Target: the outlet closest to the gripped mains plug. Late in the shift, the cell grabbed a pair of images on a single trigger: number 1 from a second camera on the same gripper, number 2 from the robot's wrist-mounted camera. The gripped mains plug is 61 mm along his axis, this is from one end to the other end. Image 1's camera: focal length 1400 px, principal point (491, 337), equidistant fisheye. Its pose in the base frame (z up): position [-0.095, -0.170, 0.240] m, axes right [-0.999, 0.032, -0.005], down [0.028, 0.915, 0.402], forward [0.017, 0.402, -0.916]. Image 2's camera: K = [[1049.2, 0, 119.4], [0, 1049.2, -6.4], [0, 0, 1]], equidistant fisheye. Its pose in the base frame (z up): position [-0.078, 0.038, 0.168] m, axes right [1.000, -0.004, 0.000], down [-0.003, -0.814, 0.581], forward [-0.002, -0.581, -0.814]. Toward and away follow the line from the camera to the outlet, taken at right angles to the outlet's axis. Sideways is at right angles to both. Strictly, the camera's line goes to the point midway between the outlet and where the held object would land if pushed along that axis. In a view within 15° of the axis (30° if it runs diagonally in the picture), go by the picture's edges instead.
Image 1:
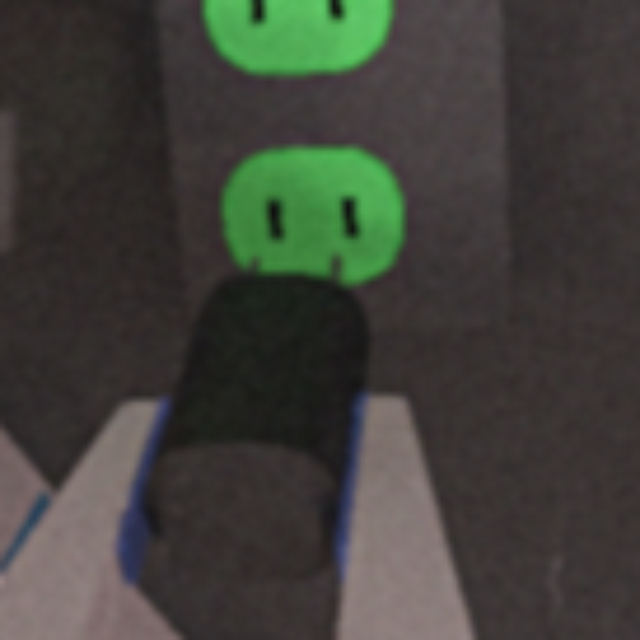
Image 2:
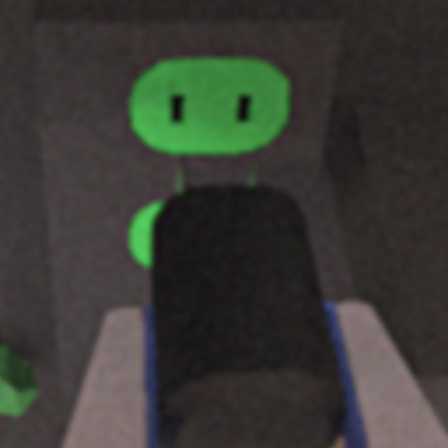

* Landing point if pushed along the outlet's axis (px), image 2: (211, 99)
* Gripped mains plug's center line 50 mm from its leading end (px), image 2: (245, 381)
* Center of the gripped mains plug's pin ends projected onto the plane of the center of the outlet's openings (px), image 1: (313, 231)
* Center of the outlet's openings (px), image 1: (312, 219)
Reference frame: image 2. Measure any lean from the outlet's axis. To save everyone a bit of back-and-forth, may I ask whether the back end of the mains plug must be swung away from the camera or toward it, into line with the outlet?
Away
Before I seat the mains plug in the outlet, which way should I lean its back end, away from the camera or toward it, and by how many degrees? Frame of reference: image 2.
Away from the camera, by 9 degrees.
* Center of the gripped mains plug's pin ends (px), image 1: (298, 272)
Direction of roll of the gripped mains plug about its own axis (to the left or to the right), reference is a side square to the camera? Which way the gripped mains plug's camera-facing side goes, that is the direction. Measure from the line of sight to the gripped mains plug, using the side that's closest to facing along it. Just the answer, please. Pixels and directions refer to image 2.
Right
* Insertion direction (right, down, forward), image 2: [0.00, -0.58, 0.81]
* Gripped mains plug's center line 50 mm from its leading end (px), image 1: (253, 472)
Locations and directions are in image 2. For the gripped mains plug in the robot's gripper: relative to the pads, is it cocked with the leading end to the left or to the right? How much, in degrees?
0°
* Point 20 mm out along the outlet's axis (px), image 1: (296, 260)
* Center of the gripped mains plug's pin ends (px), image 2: (218, 170)
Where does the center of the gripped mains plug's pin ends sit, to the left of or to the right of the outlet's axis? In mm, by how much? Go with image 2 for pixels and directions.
Right, 0.3 mm
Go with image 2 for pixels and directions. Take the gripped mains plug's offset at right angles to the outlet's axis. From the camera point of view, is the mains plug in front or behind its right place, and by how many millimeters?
In front, 2.3 mm
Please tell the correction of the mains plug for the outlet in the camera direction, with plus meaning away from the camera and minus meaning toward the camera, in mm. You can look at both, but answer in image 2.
+2.3 mm
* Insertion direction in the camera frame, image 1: [0.00, -0.40, 0.92]
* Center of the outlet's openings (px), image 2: (210, 108)
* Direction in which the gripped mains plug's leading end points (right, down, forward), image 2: [0.00, -0.44, 0.90]
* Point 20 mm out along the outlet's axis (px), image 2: (218, 184)
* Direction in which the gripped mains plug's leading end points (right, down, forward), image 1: [0.00, -0.54, 0.84]
